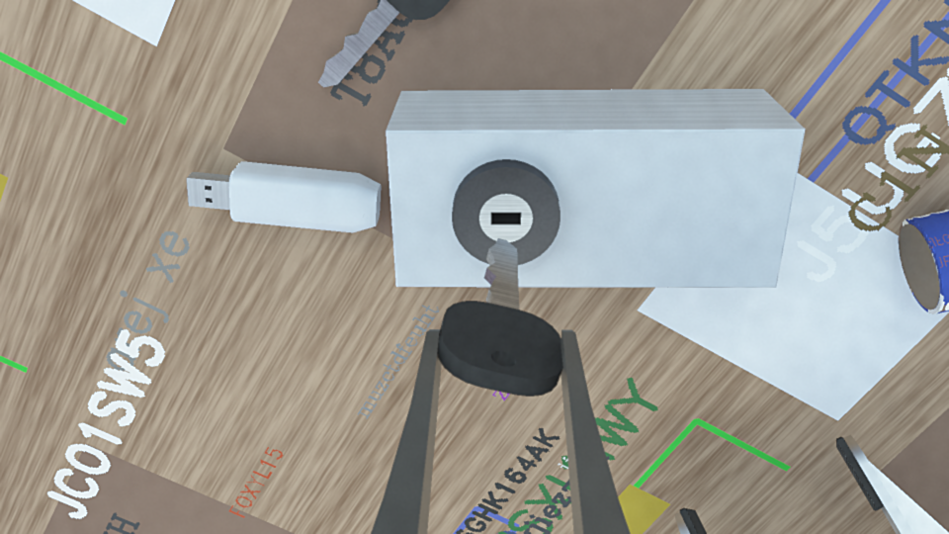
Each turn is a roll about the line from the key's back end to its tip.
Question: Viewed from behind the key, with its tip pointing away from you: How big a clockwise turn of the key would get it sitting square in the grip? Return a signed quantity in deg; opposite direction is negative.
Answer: -14.6

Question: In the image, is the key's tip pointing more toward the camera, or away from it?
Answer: Away

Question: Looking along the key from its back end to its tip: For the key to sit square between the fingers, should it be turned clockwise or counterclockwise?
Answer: Counterclockwise
